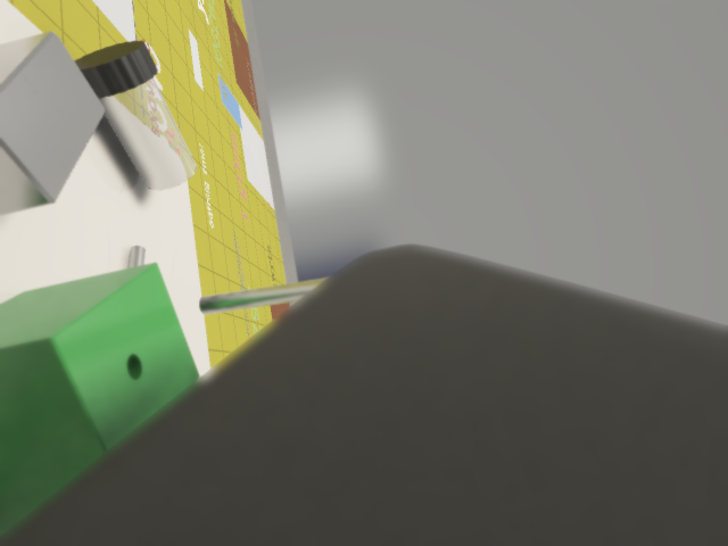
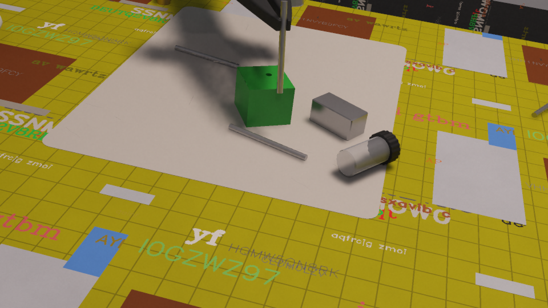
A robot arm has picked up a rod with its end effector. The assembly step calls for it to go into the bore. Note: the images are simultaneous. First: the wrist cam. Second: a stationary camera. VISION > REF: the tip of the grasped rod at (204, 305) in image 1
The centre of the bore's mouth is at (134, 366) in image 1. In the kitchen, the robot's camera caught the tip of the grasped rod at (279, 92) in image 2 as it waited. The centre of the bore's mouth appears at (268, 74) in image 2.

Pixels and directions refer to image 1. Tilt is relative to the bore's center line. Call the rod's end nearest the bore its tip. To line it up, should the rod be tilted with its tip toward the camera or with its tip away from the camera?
Tilt it 10° with its tip toward the camera.

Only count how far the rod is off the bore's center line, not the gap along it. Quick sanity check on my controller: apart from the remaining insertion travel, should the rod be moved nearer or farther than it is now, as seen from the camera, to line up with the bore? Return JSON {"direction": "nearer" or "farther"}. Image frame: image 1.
{"direction": "nearer"}

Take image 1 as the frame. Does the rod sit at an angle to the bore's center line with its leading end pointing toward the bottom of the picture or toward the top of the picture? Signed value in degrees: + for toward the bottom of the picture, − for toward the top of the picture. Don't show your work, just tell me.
-4

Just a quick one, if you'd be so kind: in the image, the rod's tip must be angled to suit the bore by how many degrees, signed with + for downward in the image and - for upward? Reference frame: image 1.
+4°

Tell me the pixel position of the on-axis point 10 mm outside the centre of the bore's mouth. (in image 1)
(181, 357)

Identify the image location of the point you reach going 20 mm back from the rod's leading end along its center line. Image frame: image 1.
(269, 295)

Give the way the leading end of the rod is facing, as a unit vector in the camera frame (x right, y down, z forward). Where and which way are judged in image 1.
[-0.96, 0.15, 0.24]

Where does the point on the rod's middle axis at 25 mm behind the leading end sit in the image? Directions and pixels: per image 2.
(281, 61)

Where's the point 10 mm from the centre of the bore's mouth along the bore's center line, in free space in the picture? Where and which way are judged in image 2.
(269, 63)

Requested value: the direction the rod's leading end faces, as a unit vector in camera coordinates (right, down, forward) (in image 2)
[-0.05, 0.92, 0.39]

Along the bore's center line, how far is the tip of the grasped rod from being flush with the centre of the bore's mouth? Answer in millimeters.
2 mm

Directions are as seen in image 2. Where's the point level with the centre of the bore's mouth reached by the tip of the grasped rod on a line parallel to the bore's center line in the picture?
(279, 95)

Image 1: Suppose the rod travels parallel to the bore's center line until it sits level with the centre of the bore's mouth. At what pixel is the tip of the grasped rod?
(195, 307)

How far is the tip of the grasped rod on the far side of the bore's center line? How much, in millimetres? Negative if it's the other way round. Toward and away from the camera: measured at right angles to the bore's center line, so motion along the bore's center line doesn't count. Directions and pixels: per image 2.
-35

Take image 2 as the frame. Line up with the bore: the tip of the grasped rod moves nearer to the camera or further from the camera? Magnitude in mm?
further, 35 mm
